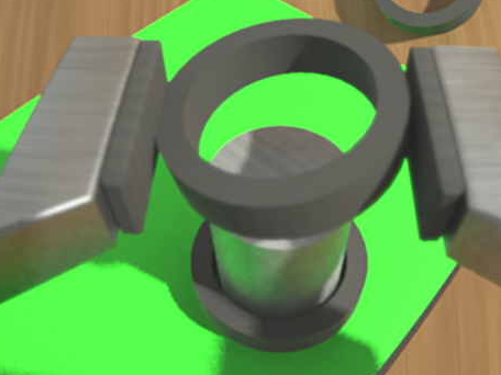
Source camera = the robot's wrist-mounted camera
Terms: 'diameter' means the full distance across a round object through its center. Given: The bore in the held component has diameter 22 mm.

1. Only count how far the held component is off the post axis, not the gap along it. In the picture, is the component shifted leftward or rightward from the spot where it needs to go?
It's shifted rightward.
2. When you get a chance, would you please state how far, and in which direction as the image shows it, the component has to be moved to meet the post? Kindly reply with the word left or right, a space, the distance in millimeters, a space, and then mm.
left 1 mm
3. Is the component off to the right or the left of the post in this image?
The right
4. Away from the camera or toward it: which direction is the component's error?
Away from the camera.
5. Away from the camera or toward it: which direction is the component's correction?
Toward the camera.
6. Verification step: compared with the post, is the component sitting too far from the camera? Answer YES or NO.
YES
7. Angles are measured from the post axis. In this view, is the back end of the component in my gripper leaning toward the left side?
Yes
